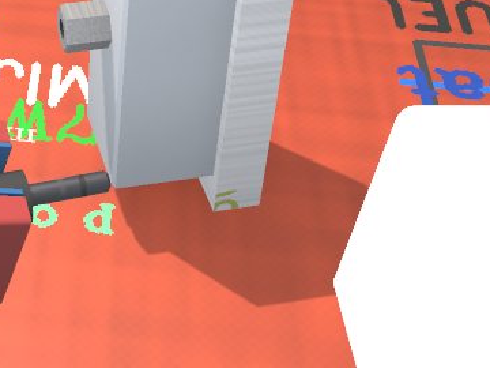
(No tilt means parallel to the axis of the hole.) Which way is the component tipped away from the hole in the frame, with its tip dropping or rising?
rising

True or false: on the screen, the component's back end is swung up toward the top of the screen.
False

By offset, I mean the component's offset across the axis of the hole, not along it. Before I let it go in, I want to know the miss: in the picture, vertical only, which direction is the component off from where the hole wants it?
Down

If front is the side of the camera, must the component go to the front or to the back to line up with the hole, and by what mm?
To the back, 33.4 mm.

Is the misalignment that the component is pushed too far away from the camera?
No

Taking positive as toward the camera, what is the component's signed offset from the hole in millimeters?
+33.4 mm
